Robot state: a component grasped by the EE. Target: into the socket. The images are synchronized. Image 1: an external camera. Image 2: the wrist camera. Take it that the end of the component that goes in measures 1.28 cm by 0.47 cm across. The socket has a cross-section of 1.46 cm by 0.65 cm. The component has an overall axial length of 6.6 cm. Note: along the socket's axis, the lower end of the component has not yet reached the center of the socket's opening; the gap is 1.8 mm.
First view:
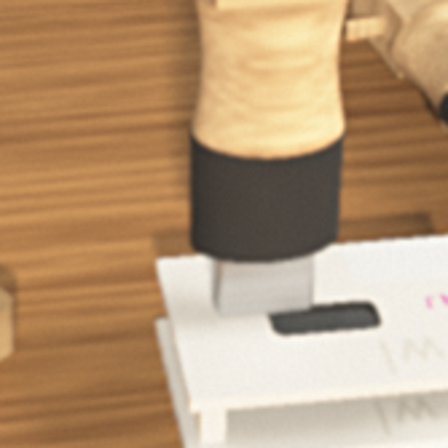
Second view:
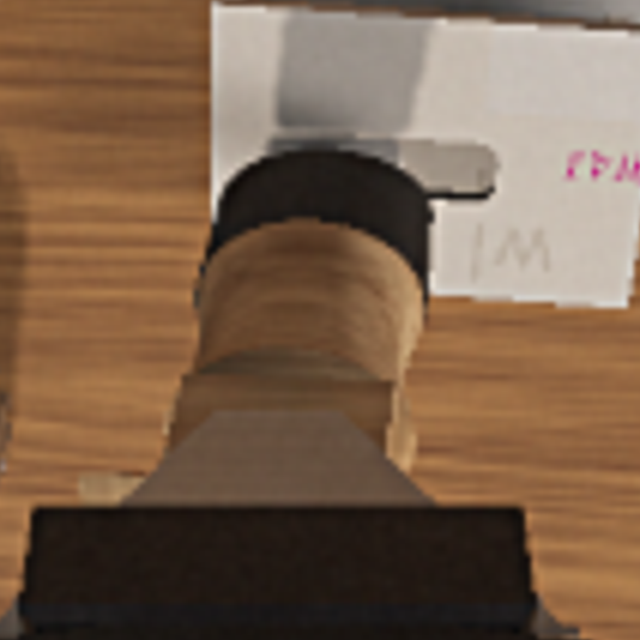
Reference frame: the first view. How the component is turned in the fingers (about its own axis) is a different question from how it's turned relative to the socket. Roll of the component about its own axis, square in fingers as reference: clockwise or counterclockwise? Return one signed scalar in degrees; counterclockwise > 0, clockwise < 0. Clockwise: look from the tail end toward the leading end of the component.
1
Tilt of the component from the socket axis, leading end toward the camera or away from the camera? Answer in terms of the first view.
toward
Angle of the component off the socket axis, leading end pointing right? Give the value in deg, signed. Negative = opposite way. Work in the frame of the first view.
1
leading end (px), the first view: [262, 304]
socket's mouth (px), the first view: [324, 318]
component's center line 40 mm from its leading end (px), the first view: [270, 24]
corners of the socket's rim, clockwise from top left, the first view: [264, 307], [374, 298], [385, 328], [273, 338]
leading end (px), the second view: [333, 158]
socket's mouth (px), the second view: [418, 169]
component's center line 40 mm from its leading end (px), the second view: [295, 399]
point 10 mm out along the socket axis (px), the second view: [413, 227]
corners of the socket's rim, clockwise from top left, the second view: [342, 133], [499, 144], [493, 204], [339, 193]
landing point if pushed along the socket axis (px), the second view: [334, 148]
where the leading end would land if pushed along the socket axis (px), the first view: [261, 315]
